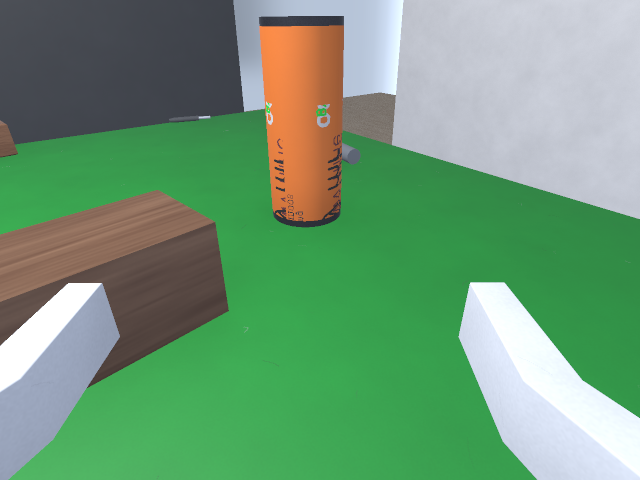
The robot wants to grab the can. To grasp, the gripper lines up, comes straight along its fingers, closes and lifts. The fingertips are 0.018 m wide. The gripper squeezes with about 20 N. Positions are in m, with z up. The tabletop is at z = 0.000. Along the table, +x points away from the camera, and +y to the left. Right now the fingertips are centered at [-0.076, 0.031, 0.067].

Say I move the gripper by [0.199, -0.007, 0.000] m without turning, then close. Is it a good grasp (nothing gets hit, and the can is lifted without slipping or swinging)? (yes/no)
yes
